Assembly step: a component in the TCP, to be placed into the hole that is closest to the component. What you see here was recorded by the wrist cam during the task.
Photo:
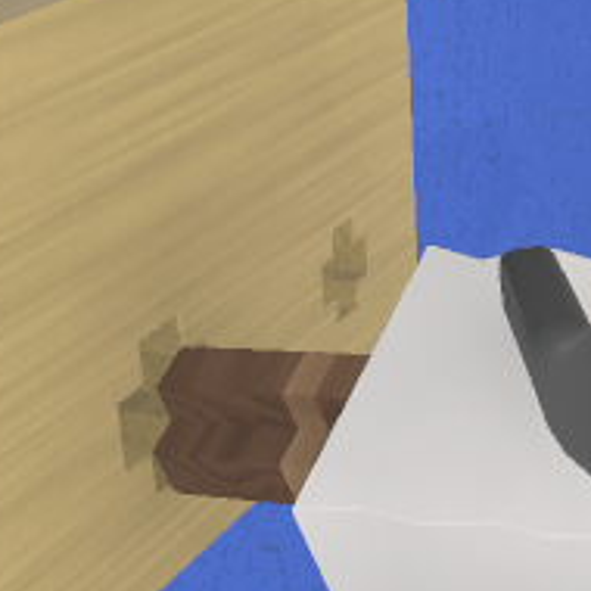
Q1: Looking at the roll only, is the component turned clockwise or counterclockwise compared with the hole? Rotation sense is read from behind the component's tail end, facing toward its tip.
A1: counterclockwise

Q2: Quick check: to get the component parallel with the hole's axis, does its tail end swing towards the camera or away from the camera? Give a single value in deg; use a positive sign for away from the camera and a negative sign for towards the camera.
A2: +2.7

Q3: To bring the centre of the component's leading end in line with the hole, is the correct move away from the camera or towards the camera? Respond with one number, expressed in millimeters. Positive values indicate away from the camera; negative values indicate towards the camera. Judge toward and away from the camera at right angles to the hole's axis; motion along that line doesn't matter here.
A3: -2

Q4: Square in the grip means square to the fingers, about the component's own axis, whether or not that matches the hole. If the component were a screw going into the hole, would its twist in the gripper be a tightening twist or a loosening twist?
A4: It would be a loosening twist of 21.0 degrees.

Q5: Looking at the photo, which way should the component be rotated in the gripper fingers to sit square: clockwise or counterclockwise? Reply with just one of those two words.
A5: clockwise

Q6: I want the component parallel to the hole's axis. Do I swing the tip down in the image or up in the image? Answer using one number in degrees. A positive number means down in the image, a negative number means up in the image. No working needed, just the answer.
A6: -4.8

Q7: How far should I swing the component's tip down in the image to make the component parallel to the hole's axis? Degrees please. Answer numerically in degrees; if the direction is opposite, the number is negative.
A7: -4.8

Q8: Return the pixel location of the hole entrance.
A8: (169, 404)

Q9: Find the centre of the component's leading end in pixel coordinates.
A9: (193, 419)

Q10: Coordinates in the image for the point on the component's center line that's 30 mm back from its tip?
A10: (524, 443)

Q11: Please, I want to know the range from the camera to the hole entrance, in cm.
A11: 13.9 cm

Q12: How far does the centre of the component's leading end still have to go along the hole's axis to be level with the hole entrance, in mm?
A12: 1 mm

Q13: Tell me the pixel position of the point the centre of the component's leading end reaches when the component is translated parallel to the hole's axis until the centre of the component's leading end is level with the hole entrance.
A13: (180, 416)

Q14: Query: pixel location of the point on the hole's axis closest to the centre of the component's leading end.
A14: (182, 406)
